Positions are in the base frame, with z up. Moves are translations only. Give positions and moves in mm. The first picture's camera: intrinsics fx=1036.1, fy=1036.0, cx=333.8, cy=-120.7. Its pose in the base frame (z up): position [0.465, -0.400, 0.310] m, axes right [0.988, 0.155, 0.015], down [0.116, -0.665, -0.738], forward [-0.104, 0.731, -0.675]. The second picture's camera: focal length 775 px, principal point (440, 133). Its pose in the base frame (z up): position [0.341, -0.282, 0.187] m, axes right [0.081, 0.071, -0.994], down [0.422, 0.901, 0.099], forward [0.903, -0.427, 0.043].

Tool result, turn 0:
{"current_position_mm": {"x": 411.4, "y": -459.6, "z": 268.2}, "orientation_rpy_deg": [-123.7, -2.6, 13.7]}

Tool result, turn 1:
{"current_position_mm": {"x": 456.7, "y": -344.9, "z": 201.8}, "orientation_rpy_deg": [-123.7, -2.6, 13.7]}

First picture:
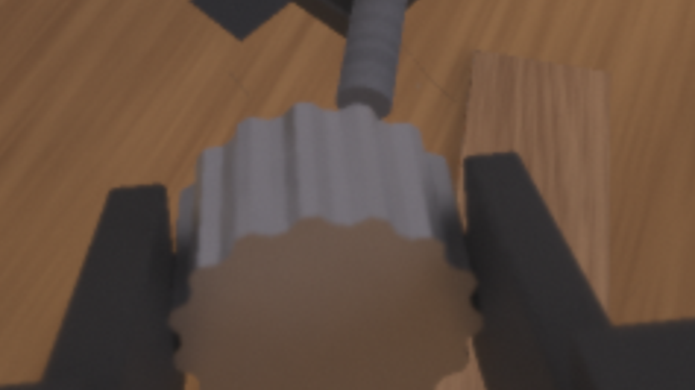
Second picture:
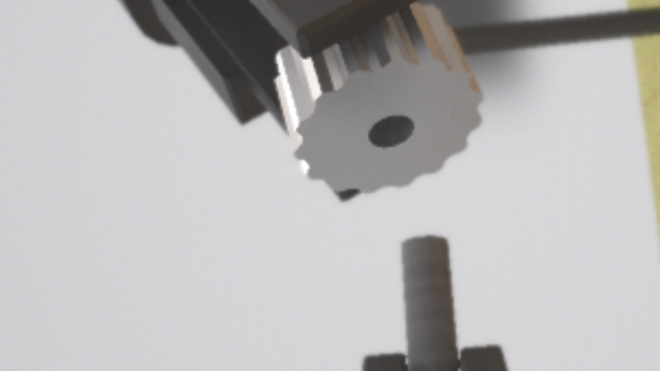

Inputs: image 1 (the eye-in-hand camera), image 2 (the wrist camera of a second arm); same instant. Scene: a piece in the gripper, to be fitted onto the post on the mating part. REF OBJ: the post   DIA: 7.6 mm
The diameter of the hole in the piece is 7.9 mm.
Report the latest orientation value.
[-123.7, -2.6, 13.7]
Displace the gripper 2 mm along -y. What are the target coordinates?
{"x": 456.7, "y": -346.9, "z": 201.8}
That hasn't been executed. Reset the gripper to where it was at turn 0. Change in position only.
{"x": -45.3, "y": -114.7, "z": 66.4}
